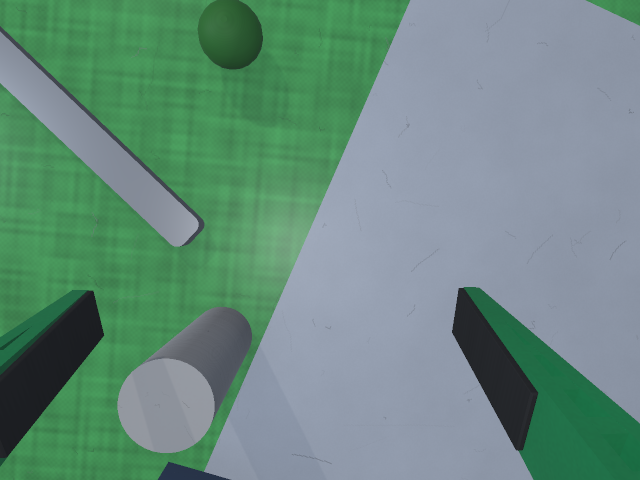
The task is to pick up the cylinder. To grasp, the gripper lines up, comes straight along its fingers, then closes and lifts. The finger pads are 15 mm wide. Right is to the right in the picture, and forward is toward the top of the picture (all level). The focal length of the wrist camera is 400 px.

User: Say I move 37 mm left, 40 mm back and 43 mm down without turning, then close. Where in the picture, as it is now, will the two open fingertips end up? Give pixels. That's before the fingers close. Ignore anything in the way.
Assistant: (64, 389) and (322, 387)

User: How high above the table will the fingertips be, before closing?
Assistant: 54 mm

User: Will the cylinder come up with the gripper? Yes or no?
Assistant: Yes
